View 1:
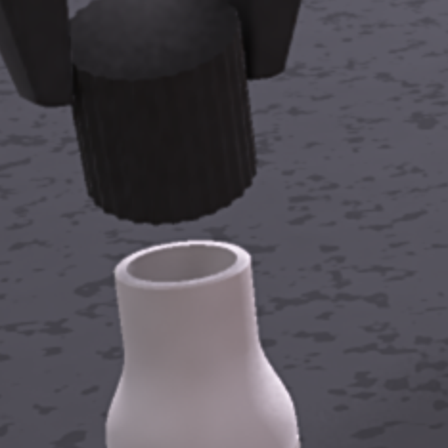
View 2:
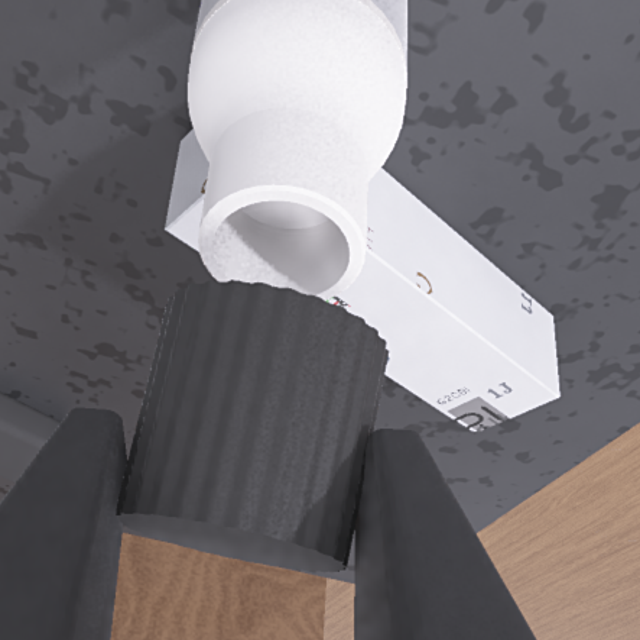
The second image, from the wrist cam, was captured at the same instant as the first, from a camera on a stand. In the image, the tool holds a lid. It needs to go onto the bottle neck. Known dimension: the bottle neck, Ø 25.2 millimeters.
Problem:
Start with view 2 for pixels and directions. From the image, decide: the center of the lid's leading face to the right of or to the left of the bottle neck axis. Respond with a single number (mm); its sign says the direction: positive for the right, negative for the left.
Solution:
0.6
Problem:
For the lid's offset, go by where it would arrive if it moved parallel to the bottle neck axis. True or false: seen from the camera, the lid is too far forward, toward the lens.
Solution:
True
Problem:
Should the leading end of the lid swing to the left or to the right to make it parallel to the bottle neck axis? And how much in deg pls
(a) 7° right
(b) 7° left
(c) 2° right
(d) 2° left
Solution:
b
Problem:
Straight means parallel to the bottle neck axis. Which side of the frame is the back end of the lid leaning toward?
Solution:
Left
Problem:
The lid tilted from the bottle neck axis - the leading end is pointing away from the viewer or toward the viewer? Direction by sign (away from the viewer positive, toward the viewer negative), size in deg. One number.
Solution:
-17
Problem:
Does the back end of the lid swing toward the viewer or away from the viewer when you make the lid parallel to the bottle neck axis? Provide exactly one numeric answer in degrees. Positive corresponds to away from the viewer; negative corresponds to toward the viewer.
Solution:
-17
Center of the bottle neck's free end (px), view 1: (181, 262)
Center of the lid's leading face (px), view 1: (171, 173)
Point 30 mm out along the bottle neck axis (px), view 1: (163, 105)
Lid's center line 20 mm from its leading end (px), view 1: (156, 80)
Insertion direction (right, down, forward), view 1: [0.09, 0.91, 0.41]
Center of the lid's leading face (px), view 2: (277, 334)
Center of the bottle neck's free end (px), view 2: (281, 253)
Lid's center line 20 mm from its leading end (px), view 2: (247, 471)
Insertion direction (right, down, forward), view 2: [0.07, -0.89, 0.45]
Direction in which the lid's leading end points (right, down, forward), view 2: [0.20, -0.96, 0.18]
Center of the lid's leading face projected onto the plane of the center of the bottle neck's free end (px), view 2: (286, 245)
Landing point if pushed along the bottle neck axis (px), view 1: (181, 259)
